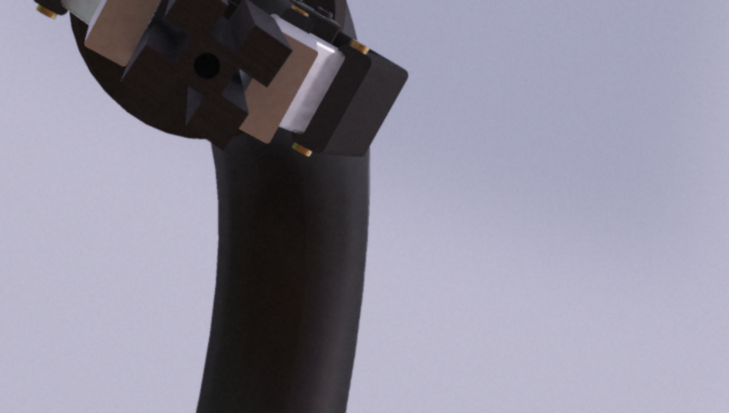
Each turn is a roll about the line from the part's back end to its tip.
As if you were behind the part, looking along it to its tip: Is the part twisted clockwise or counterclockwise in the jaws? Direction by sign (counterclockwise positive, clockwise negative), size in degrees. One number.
6

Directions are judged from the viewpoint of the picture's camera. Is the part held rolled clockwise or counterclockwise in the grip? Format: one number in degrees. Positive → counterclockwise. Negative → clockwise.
-6

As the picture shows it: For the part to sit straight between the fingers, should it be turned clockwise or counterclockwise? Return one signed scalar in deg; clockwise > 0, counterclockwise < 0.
-6

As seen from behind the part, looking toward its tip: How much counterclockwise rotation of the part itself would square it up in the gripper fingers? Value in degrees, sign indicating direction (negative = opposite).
-6
